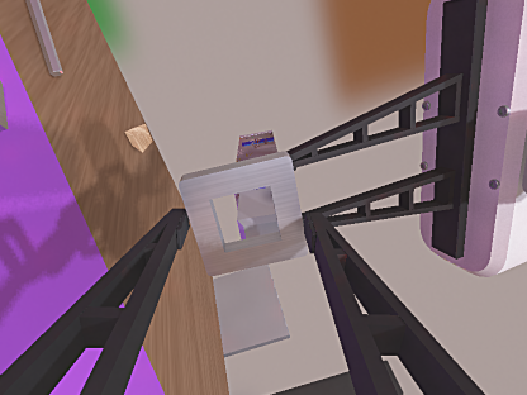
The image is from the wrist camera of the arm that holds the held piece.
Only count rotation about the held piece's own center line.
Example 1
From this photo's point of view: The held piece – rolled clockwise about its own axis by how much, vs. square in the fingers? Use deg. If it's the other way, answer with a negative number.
-15

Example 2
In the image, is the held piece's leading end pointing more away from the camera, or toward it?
away
